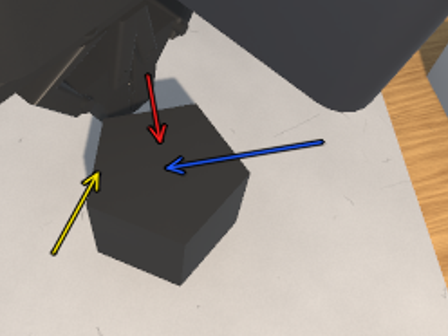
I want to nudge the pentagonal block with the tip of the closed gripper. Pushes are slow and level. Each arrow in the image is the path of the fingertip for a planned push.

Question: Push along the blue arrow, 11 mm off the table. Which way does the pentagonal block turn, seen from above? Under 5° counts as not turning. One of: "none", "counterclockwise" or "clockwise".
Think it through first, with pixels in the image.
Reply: The push goes from [321, 142] to [167, 168].
In the image, it goes mostly left.
The center of mass is at [163, 193]. Projected to the push's height, it's at [163, 202].
The push's line passes above the center of mass.
Pushing left, above the center of mass, turns it counterclockwise.
Answer: counterclockwise
